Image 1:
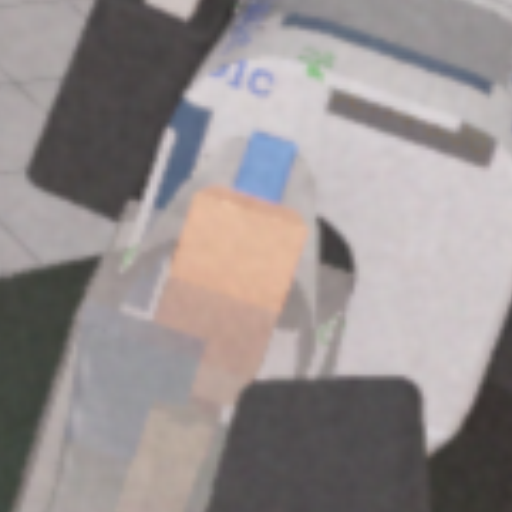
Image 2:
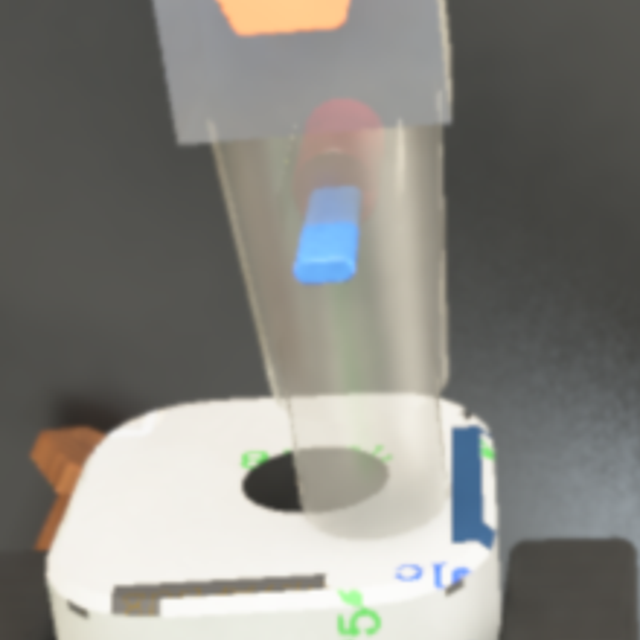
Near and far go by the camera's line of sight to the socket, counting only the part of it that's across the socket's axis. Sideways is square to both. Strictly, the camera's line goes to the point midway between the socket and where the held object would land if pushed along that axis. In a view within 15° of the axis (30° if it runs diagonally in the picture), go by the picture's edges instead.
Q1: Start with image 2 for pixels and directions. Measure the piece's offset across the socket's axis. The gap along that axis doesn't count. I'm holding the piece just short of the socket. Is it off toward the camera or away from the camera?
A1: It's off toward the camera.
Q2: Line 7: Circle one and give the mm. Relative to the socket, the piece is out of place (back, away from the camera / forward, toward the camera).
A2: Forward, toward the camera, 5 mm
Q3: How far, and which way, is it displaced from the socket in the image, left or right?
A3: 3 mm right
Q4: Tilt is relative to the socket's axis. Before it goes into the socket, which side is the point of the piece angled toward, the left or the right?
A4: It's angled toward the right.
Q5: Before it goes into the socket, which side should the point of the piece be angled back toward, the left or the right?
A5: It should be angled back toward the left.
